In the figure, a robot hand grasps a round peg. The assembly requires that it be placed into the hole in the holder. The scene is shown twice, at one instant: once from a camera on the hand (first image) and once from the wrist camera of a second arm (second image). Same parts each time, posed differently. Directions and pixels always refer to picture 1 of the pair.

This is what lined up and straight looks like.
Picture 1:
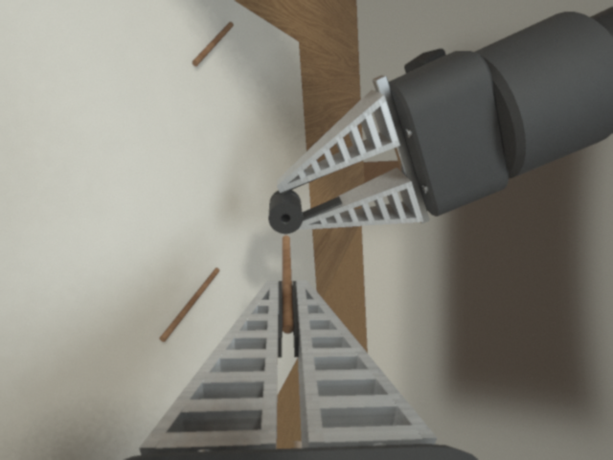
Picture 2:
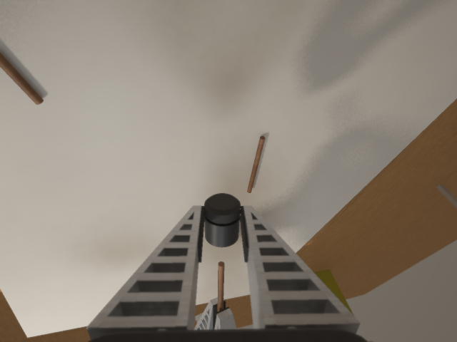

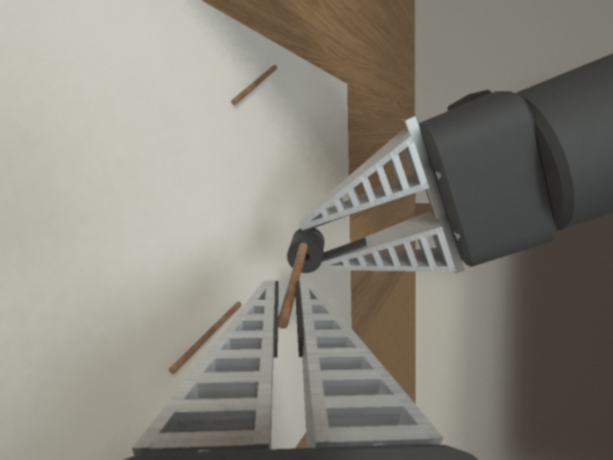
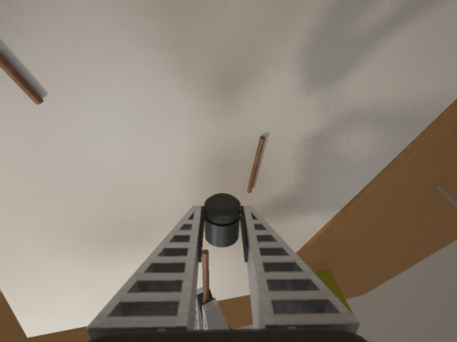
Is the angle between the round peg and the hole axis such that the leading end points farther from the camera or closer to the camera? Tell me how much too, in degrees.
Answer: 0.0 deg
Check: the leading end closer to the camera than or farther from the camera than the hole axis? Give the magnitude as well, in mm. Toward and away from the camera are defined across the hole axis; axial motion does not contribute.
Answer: Closer, 10.3 mm
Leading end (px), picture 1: [303, 246]

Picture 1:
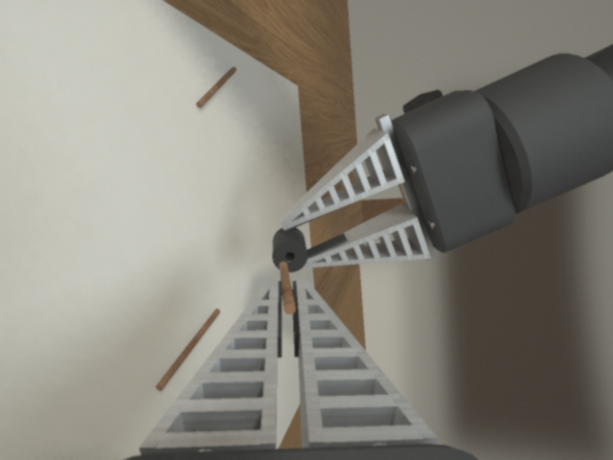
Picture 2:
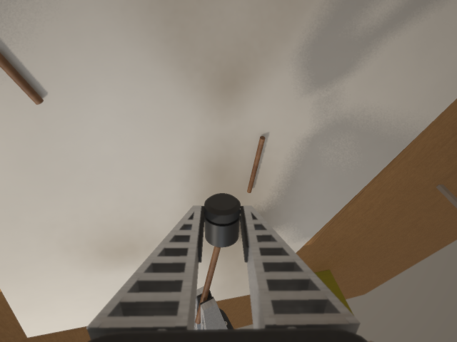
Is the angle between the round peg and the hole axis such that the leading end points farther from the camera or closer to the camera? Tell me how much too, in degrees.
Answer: Farther, 13.5 deg
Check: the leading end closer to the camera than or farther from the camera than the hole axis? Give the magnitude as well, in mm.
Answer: Closer, 0.8 mm
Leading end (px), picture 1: [283, 265]

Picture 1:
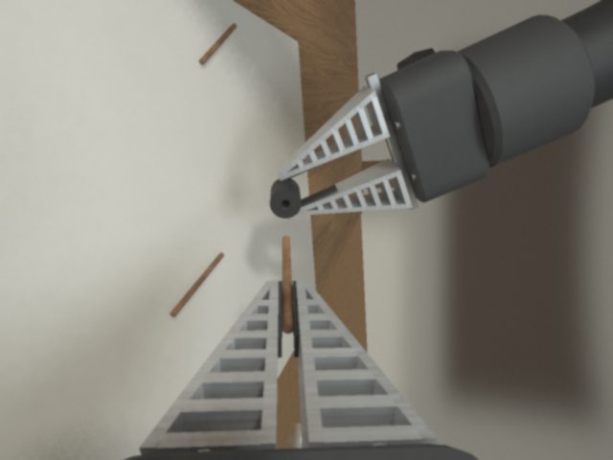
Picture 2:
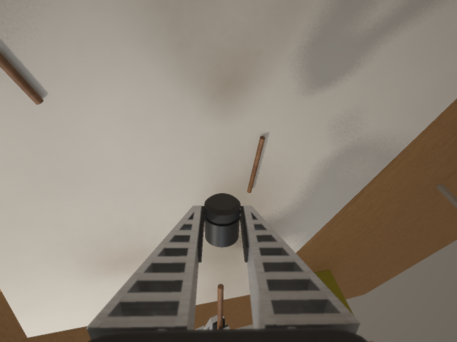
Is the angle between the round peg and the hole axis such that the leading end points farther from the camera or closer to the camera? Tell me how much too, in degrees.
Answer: 0.0 deg
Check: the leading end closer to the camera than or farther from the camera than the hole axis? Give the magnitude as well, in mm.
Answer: Closer, 0.1 mm
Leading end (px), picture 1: [286, 238]

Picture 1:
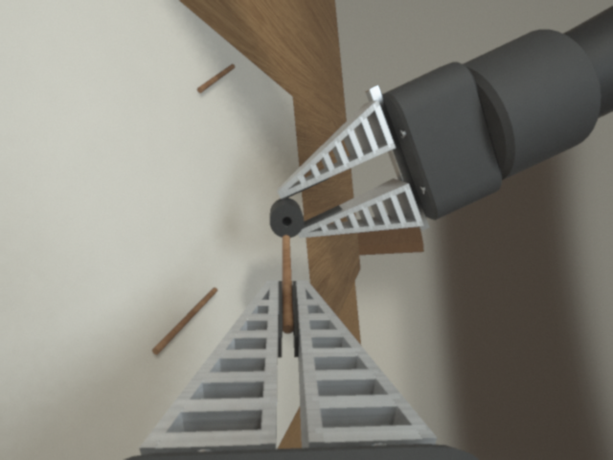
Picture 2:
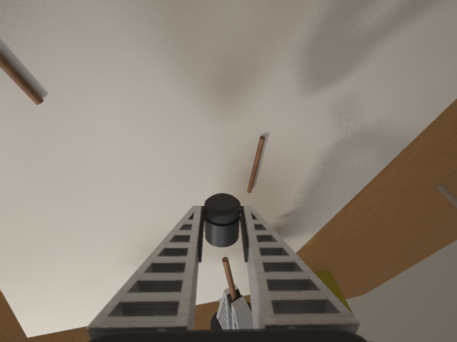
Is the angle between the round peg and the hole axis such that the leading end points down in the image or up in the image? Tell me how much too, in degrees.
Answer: Up, 11.7 deg
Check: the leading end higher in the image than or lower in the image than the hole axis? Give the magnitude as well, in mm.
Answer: Lower, 3.2 mm
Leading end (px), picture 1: [286, 238]
